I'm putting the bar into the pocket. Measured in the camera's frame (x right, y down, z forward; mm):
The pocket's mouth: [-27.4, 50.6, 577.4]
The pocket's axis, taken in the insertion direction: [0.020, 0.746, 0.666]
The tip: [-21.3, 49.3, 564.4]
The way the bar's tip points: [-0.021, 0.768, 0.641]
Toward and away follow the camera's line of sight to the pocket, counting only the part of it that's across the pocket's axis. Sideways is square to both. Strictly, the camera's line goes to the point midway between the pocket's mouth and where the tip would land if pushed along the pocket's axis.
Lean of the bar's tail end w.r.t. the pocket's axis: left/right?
Right
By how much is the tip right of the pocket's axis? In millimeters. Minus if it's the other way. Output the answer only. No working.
5.5
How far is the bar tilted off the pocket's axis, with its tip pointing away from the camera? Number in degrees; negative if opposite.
-2
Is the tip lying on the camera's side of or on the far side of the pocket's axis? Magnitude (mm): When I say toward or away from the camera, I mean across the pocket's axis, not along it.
Camera's side, 9.3 mm
